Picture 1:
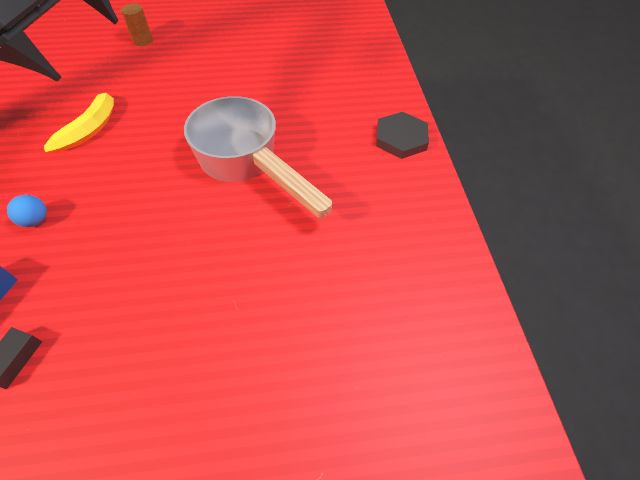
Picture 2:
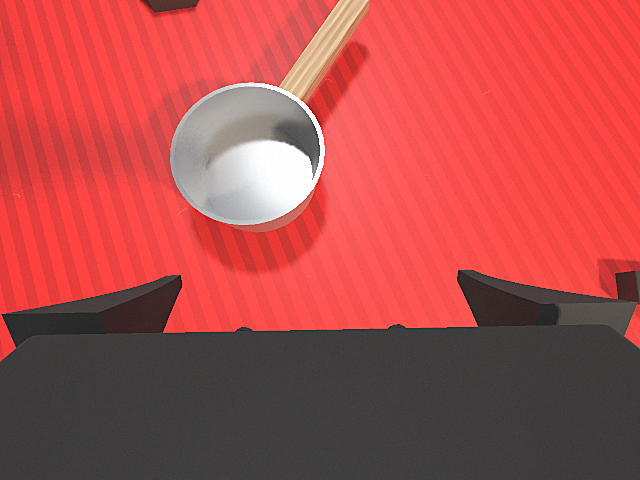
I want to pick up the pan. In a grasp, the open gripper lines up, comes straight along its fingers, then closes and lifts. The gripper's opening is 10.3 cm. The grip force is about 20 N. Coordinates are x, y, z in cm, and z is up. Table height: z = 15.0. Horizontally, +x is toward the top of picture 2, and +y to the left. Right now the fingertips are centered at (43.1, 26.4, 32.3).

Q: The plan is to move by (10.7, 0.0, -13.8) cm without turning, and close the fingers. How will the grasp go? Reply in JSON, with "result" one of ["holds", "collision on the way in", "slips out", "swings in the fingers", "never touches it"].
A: {"result": "swings in the fingers"}

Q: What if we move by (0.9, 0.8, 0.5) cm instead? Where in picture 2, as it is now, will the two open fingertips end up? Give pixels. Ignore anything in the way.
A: (158, 255) and (439, 250)

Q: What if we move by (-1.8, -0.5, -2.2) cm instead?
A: (210, 327) and (453, 322)

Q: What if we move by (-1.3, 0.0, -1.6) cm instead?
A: (193, 316) and (444, 311)

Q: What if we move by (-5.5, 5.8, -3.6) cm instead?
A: (72, 412) and (305, 407)

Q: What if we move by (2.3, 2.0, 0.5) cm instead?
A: (128, 216) and (404, 211)

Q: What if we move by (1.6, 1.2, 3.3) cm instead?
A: (98, 212) and (455, 205)

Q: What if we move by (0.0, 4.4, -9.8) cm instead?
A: (173, 295) and (331, 292)
